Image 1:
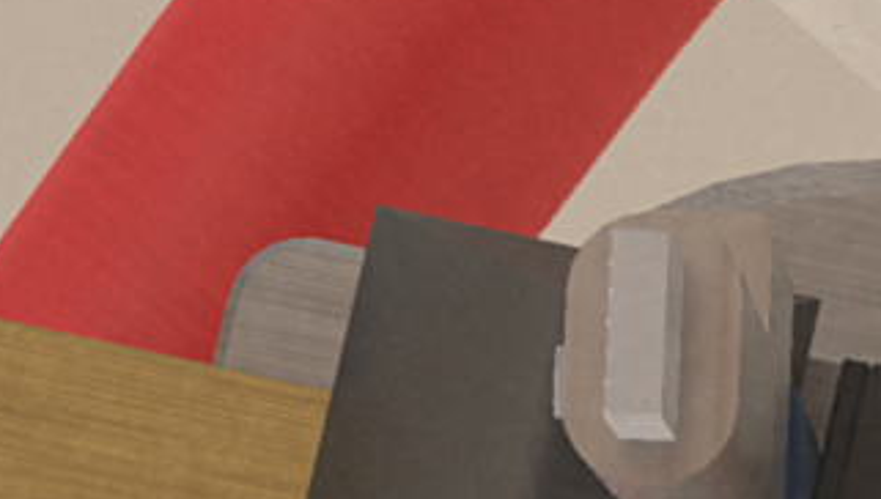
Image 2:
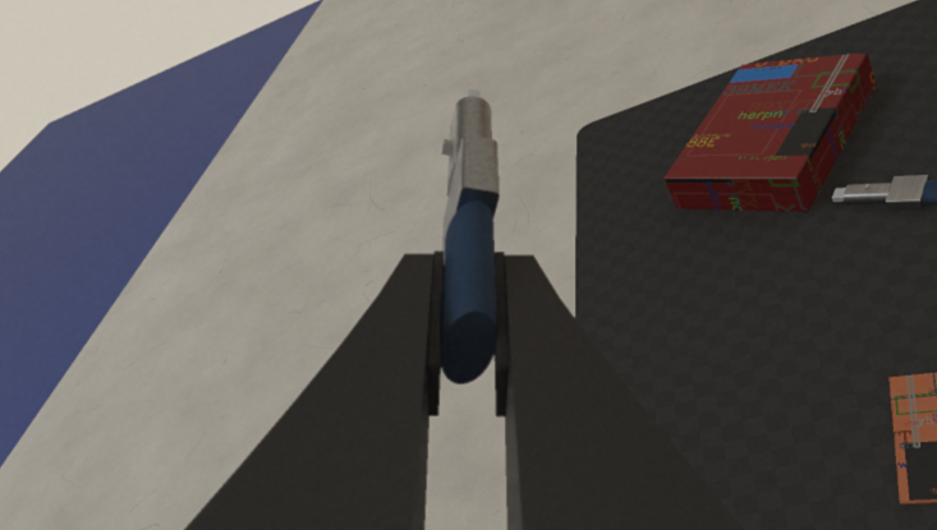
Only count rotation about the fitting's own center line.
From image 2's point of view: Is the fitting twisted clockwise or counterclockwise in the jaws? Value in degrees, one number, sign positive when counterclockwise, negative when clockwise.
-11
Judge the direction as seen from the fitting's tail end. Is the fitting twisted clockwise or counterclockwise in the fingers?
clockwise
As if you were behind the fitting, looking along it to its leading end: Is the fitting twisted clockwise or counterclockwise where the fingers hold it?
clockwise
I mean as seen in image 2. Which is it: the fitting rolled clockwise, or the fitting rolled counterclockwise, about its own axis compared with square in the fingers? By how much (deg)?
clockwise, 11°
